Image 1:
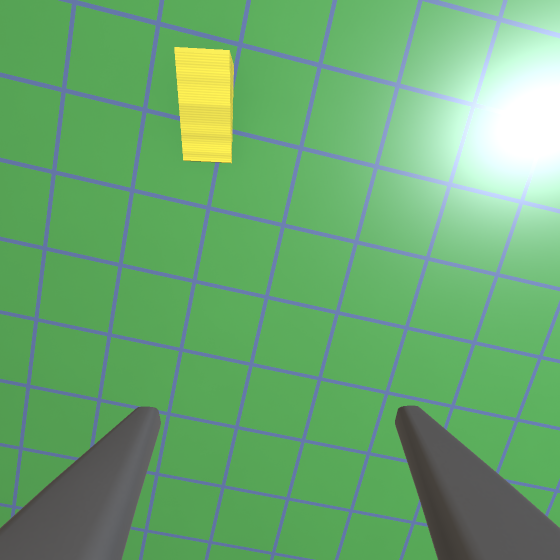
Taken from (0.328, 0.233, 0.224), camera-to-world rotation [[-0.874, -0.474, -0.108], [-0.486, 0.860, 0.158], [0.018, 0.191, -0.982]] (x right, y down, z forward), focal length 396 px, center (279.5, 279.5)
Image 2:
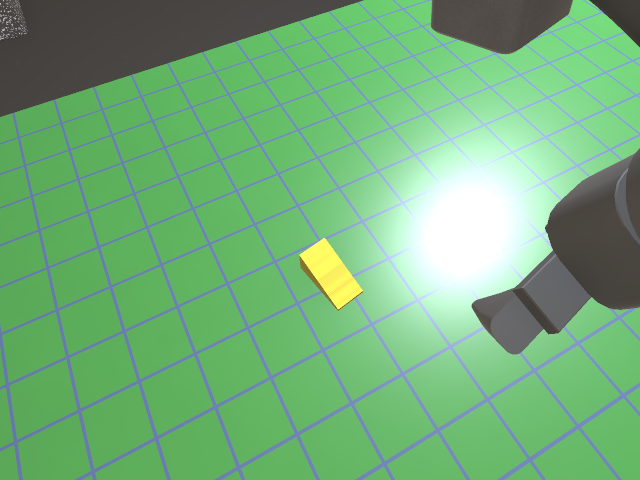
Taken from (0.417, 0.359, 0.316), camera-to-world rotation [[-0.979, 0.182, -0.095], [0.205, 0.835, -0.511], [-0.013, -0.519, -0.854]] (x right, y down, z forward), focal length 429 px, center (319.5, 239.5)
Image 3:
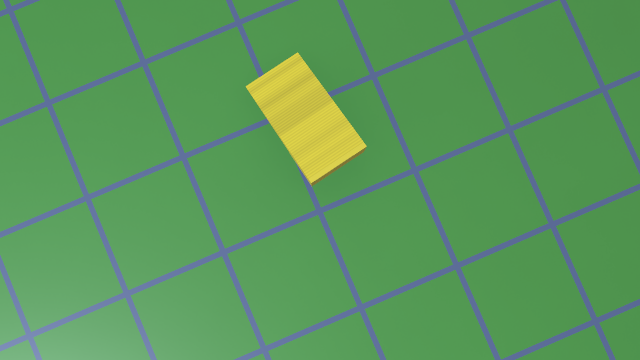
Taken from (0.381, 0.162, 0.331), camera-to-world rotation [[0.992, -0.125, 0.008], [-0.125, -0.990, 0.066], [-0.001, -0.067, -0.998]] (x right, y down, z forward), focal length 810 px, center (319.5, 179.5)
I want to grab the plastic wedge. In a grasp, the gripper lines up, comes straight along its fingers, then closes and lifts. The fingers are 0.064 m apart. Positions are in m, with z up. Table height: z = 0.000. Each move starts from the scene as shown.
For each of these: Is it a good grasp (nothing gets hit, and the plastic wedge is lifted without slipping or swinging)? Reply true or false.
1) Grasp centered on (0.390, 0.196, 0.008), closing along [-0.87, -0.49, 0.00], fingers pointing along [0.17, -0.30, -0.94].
true
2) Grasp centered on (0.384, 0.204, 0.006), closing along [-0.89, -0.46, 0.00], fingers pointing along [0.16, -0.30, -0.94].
true
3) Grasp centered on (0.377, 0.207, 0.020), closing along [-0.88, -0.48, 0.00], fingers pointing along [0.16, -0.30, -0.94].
false
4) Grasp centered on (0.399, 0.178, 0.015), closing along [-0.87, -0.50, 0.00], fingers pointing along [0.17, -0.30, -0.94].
false
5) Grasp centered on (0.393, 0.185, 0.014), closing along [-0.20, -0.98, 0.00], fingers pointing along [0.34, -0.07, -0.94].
false
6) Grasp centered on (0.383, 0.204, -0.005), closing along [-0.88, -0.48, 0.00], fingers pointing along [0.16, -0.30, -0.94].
false
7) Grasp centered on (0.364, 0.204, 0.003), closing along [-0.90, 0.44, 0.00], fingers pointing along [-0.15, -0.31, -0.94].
false
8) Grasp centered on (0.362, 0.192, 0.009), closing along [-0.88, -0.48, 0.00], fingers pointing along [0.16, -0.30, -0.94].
false
